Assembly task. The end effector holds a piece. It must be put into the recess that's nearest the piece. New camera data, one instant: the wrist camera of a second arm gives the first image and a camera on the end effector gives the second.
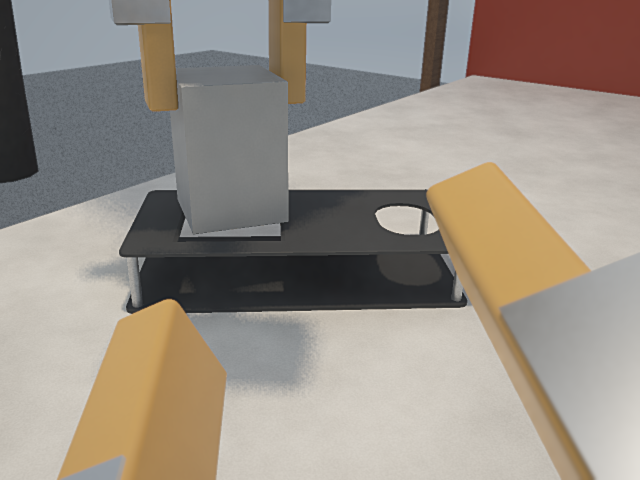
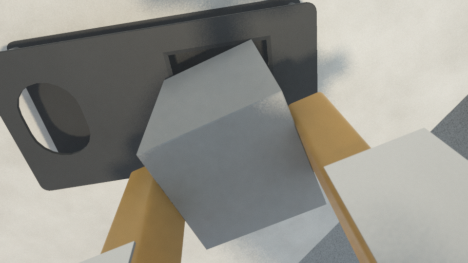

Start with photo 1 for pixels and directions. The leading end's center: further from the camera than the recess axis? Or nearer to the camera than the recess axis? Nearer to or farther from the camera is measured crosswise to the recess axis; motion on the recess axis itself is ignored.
Further
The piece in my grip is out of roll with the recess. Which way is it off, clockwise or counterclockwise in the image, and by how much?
Counterclockwise, by 16°.
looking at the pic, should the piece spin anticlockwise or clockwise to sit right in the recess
clockwise
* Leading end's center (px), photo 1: (230, 210)
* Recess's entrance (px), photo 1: (232, 219)
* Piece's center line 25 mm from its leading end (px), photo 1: (228, 165)
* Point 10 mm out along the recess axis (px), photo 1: (231, 201)
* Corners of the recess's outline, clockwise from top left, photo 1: (189, 201), (279, 201), (281, 239), (177, 240)
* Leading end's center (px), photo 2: (227, 100)
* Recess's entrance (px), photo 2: (224, 94)
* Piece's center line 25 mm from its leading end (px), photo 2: (230, 121)
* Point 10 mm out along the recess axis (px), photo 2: (225, 101)
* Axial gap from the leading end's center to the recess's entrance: 4.0 mm
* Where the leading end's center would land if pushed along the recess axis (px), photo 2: (226, 97)
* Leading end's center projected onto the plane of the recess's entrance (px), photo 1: (231, 217)
